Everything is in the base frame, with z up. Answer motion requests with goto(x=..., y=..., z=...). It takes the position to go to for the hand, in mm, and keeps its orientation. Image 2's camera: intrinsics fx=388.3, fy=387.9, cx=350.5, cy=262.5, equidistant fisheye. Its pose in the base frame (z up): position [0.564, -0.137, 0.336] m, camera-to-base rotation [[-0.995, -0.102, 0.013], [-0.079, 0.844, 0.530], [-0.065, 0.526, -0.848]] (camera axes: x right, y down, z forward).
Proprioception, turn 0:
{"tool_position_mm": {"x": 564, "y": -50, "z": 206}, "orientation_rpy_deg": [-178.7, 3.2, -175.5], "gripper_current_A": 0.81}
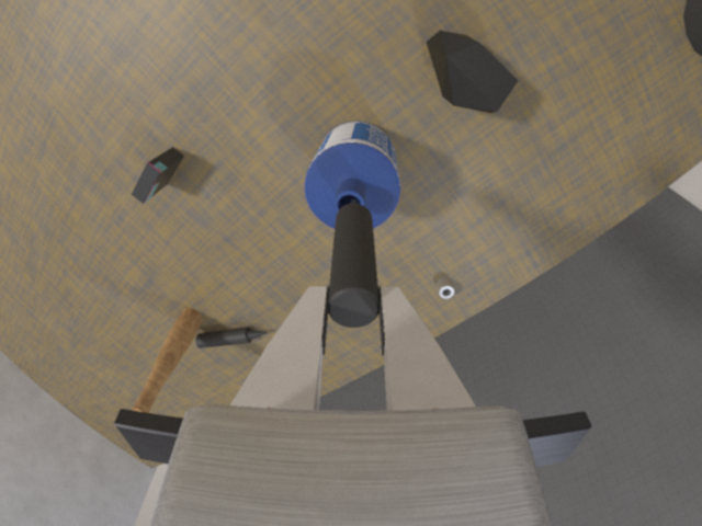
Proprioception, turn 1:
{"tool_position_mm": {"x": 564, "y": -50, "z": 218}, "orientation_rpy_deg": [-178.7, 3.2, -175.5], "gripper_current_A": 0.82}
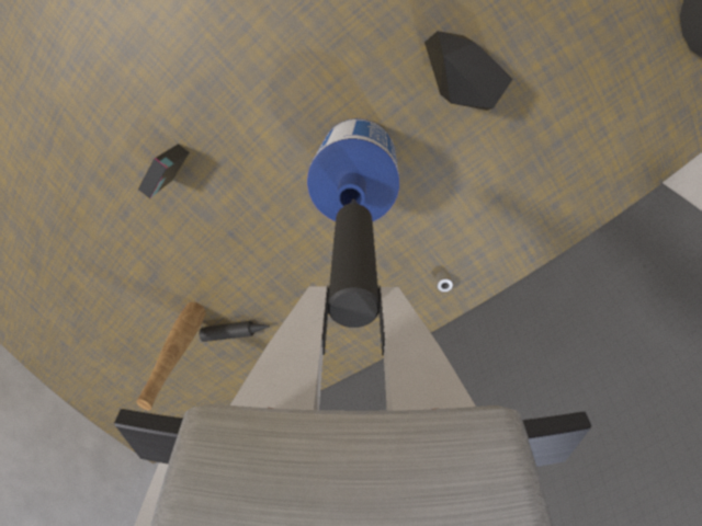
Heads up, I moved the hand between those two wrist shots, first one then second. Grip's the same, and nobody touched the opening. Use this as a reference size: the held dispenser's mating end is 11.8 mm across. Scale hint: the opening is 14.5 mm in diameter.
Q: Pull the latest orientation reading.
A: [-178.7, 3.2, -175.5]
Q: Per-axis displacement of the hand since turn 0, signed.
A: {"x": 0, "y": 0, "z": 12}
